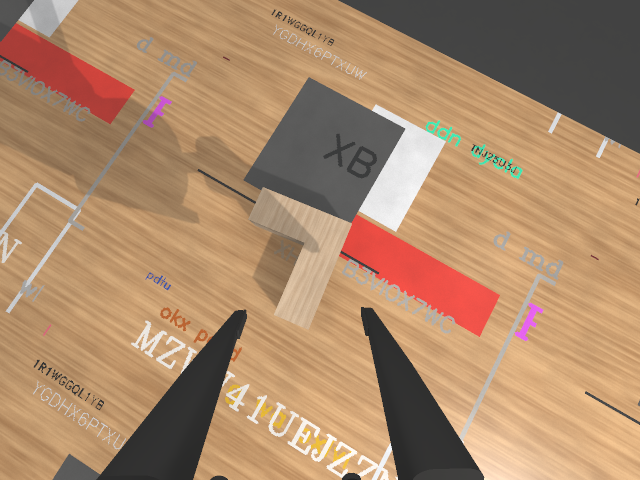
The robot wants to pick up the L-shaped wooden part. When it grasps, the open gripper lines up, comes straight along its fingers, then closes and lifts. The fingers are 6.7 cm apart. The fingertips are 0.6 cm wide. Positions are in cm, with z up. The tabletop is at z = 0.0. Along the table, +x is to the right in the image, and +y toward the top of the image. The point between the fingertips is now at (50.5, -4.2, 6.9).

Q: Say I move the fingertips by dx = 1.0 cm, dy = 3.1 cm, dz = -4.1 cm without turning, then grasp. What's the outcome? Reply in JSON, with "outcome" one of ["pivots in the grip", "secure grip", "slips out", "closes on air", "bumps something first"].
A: {"outcome": "slips out"}

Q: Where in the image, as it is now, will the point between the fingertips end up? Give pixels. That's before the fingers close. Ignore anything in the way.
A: (320, 263)

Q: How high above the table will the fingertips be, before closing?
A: 2.8 cm

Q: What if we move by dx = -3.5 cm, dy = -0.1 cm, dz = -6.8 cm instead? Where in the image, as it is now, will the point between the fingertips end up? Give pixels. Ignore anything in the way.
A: (265, 305)

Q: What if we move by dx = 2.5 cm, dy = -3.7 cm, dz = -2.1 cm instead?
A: (344, 368)

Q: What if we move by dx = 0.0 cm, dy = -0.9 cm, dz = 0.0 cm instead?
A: (303, 327)

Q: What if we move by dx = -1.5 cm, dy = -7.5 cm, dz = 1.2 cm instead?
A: (272, 463)

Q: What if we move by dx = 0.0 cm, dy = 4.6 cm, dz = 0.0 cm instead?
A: (304, 233)

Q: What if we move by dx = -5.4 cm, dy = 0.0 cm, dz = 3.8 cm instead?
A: (182, 320)

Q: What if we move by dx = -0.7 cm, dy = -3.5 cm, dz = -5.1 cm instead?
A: (297, 353)

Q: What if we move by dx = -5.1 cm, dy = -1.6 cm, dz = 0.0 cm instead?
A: (216, 339)
